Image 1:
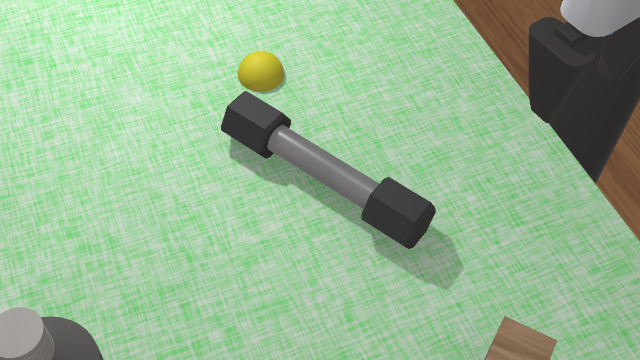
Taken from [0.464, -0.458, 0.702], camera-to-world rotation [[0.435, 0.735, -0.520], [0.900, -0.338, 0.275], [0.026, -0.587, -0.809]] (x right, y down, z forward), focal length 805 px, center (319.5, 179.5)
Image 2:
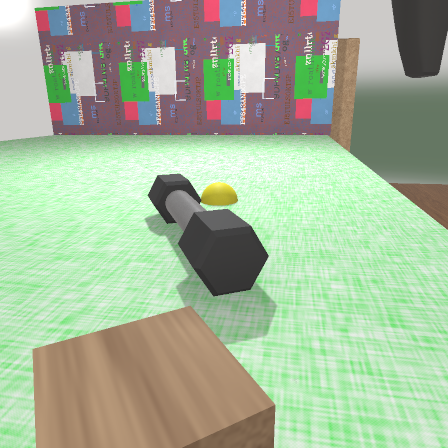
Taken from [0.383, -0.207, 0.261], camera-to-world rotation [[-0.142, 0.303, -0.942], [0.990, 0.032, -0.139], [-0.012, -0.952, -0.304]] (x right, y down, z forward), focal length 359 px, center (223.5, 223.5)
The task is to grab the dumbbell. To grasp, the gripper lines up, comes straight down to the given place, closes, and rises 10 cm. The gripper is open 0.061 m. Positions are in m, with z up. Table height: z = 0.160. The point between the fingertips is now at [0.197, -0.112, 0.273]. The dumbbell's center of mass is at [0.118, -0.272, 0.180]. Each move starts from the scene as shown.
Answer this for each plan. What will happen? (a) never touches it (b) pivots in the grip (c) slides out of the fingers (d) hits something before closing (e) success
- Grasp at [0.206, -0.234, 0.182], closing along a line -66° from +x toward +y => c
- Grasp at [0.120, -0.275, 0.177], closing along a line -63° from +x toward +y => e
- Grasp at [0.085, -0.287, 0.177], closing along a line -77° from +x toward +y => b
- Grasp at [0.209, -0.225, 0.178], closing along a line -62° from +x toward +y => c
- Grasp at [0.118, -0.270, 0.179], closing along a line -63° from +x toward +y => e
